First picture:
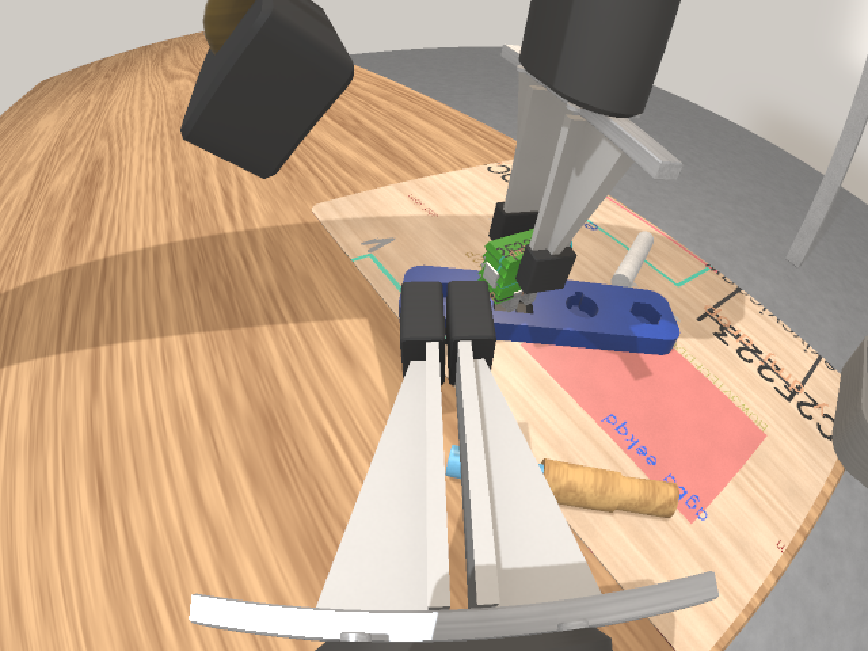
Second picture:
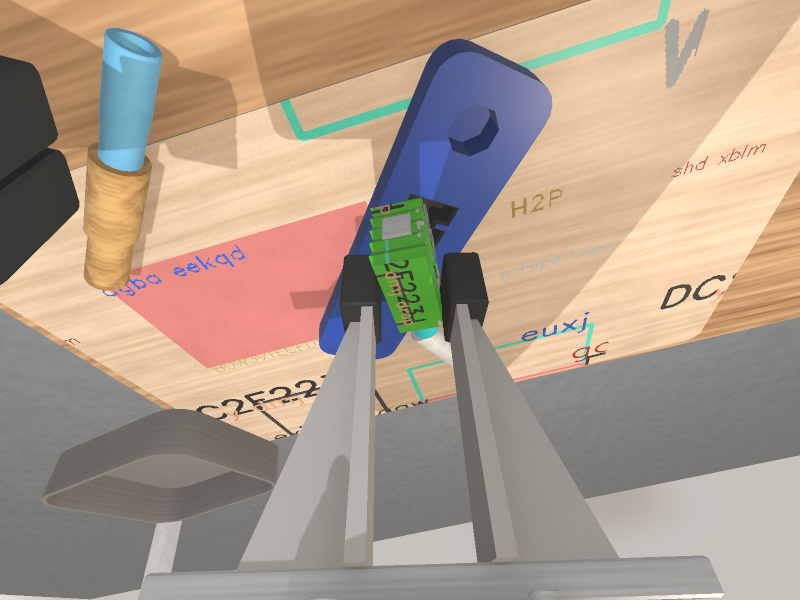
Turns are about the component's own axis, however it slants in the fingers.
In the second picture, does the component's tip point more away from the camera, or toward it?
away
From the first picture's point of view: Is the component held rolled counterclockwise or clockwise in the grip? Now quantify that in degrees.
counterclockwise, 13 deg
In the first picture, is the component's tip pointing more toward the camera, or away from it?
away
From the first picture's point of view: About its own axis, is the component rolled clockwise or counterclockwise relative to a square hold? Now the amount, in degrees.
counterclockwise, 13 deg
